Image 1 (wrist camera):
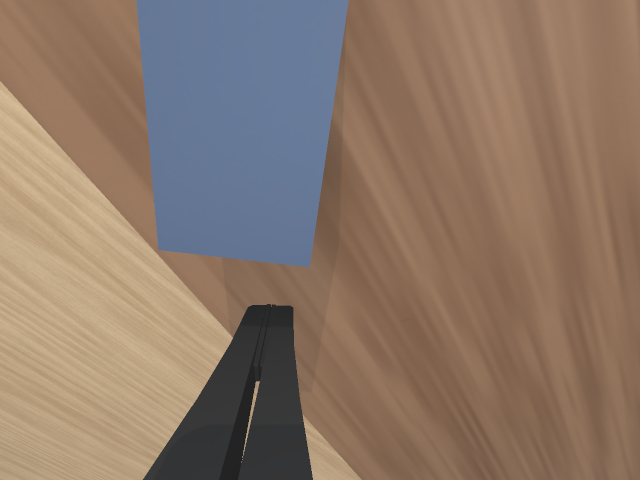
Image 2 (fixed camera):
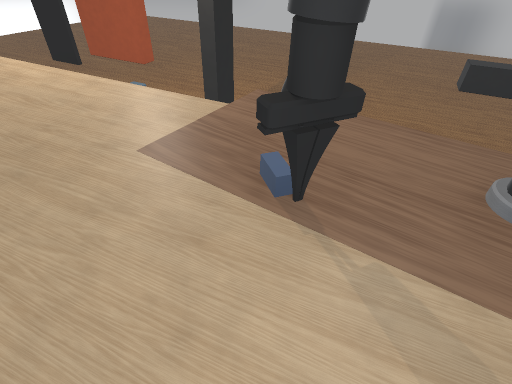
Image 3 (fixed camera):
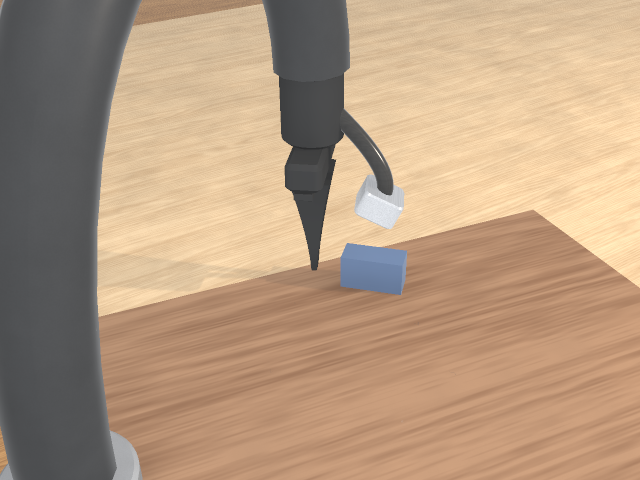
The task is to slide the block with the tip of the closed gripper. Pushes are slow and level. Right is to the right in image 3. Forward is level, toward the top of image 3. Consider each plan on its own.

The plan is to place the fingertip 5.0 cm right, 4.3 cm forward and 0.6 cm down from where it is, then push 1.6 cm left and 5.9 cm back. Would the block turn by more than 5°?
Yes.

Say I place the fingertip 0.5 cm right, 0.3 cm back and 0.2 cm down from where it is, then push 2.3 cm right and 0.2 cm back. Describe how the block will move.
It slides along with almost no turn.

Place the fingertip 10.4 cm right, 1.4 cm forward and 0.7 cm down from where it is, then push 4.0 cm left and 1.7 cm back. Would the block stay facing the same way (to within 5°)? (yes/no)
no

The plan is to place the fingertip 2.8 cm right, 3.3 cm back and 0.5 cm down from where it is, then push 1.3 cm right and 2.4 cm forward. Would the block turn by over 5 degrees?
Yes

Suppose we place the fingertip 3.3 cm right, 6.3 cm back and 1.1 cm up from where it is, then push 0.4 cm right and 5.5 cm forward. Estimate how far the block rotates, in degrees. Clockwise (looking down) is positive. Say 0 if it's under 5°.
25

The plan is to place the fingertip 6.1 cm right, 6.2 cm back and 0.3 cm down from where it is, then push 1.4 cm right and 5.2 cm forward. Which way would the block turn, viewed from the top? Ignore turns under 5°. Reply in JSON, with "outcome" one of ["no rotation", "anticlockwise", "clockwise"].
{"outcome": "anticlockwise"}
